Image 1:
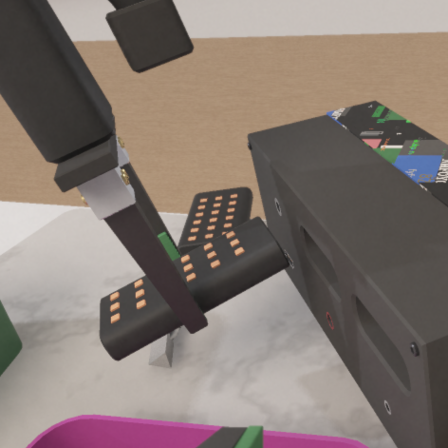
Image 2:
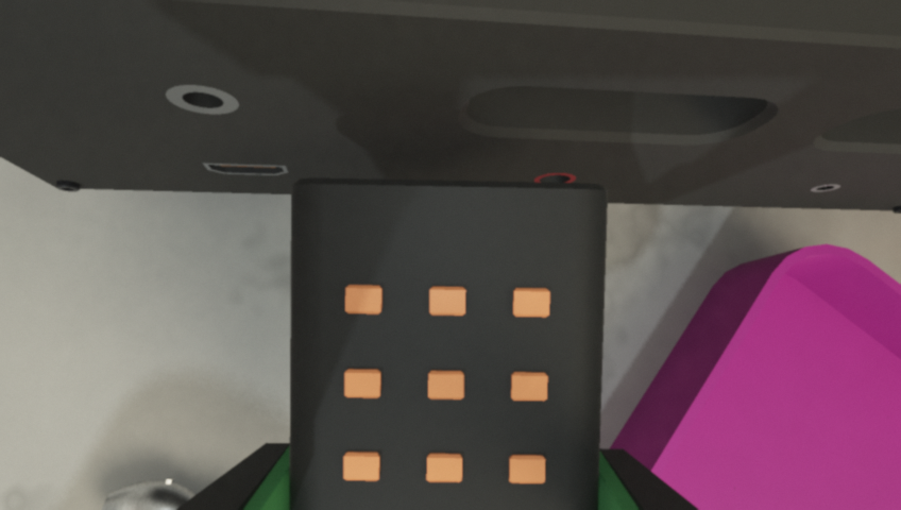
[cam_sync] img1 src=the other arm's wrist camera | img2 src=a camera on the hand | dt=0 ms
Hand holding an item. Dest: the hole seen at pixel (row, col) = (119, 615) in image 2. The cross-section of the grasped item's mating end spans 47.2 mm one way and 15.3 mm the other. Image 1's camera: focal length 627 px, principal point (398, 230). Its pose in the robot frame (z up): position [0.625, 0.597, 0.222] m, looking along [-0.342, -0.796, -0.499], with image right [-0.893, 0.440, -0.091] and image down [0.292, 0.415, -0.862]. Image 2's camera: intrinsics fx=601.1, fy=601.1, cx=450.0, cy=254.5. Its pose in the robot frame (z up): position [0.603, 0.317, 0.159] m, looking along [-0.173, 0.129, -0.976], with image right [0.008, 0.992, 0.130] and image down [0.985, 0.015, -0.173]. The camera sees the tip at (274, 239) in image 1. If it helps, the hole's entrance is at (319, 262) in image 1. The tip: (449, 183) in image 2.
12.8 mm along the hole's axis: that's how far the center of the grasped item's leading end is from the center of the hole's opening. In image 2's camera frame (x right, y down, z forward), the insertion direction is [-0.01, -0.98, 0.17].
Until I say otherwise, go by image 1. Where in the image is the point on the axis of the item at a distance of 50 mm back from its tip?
(178, 290)

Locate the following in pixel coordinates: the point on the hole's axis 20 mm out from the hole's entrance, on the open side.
(277, 276)

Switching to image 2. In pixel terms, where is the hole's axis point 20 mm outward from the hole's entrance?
(622, 236)

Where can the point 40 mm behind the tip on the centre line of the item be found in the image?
(445, 441)

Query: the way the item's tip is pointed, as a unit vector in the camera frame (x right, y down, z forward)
[0.02, -1.00, -0.05]

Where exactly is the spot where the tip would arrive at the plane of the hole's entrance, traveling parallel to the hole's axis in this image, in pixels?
(449, 104)

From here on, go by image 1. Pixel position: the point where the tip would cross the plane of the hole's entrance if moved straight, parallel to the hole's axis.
(299, 231)

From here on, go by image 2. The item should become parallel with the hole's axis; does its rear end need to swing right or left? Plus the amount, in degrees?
Right, 3.4°

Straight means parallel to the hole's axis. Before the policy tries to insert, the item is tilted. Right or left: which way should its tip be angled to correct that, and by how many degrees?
Left, 3.4 degrees

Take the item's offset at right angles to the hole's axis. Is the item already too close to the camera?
Yes

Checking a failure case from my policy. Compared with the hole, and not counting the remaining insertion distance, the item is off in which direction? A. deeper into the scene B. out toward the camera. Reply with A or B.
B

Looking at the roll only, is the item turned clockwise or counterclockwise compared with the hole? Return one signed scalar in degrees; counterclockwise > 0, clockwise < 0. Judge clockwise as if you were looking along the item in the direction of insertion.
7.3

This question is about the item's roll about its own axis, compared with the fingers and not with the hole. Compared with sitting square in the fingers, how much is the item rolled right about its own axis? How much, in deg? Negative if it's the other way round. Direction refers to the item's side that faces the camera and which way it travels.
0.0

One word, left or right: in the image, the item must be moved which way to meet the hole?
right

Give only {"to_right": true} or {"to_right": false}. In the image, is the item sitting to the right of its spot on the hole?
{"to_right": false}

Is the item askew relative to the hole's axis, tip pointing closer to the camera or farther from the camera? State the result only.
Closer

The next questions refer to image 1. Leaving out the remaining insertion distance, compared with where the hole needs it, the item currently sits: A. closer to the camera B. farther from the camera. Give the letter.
B

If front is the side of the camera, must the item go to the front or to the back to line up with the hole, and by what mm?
To the front, 23.0 mm.

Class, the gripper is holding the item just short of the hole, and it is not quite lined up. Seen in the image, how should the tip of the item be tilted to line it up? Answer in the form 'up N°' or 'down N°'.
down 11.1°
